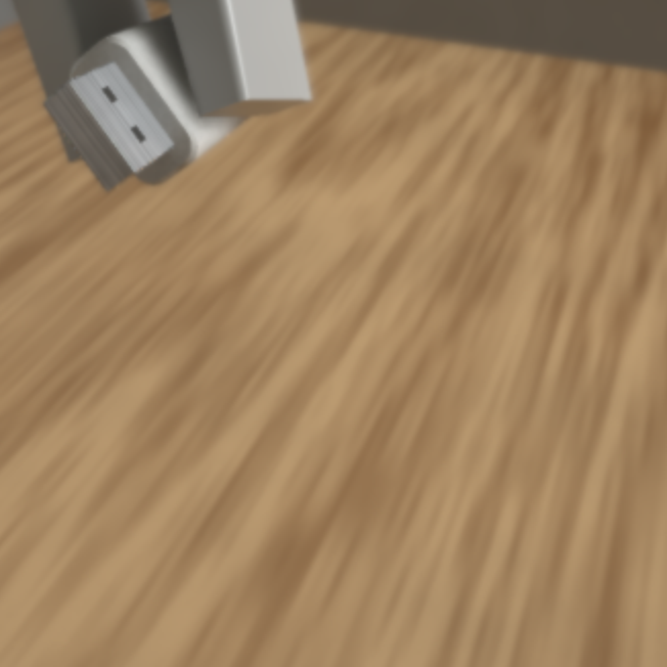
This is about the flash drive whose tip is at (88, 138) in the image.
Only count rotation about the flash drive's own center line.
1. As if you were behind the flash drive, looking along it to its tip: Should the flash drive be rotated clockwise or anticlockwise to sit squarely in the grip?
Anticlockwise

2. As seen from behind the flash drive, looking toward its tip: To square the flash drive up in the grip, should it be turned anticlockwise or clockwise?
Anticlockwise

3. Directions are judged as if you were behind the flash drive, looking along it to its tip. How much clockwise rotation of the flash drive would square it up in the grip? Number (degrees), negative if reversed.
-16
